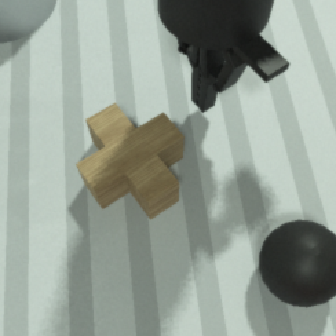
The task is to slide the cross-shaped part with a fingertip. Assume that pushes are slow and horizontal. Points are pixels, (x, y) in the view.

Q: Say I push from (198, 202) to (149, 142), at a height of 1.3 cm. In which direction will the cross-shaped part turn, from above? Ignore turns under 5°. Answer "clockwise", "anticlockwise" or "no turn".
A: anticlockwise
